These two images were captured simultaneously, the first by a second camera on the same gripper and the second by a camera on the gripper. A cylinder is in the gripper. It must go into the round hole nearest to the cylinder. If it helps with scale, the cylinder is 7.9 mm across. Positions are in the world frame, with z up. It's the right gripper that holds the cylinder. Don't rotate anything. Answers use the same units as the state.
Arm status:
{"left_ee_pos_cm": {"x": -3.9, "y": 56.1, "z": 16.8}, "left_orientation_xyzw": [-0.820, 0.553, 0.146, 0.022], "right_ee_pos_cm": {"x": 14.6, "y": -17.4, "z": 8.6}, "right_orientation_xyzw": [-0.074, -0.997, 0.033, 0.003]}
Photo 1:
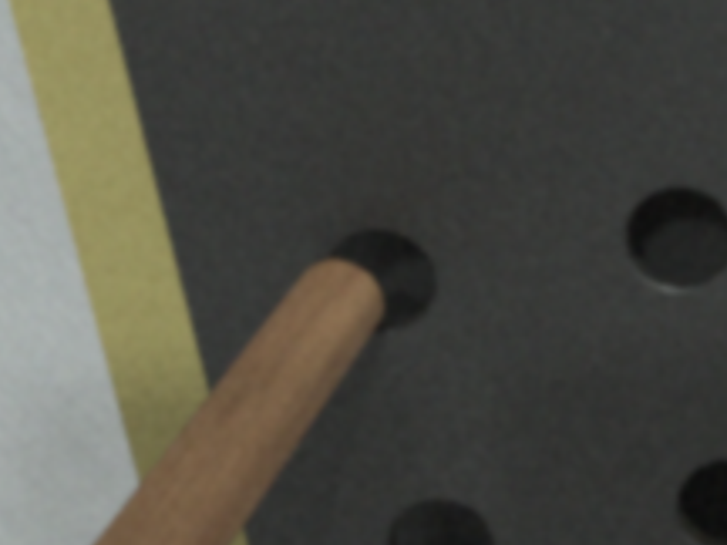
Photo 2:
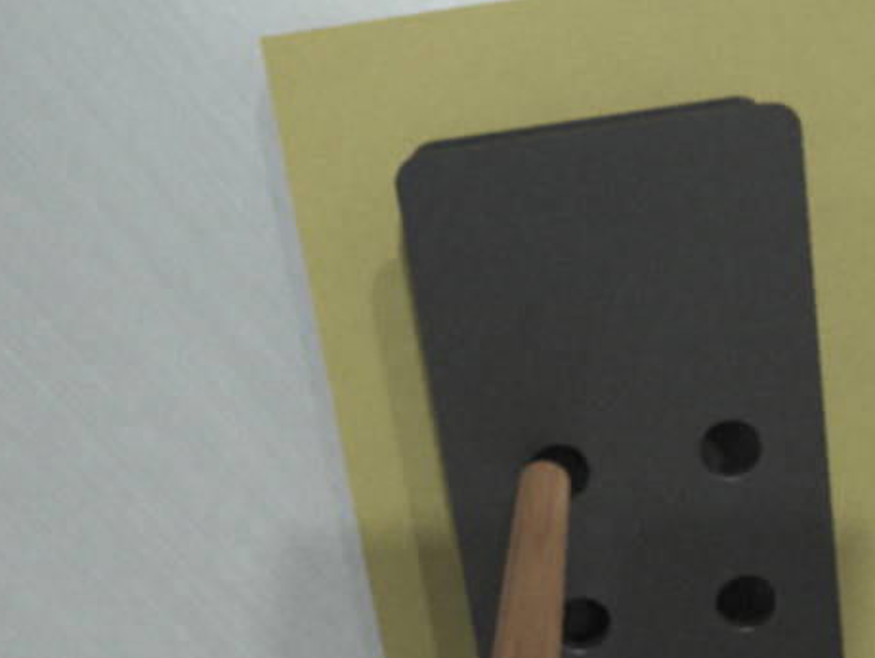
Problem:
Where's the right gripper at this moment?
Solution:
{"x": 14.6, "y": -17.4, "z": 8.6}
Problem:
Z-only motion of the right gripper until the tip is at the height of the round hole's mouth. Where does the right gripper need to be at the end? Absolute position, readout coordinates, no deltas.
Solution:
{"x": 14.6, "y": -17.4, "z": 8.3}
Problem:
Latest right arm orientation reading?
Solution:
[-0.074, -0.997, 0.033, 0.003]
